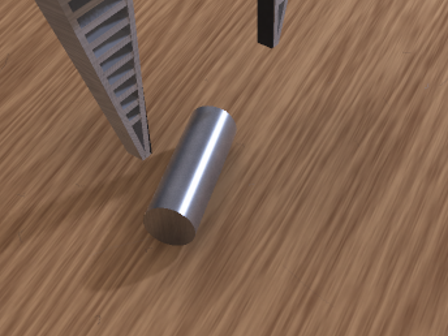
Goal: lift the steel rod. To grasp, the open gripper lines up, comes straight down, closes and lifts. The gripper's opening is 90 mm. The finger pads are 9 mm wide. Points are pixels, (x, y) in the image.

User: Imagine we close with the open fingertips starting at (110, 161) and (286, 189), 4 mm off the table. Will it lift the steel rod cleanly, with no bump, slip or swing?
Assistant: Yes
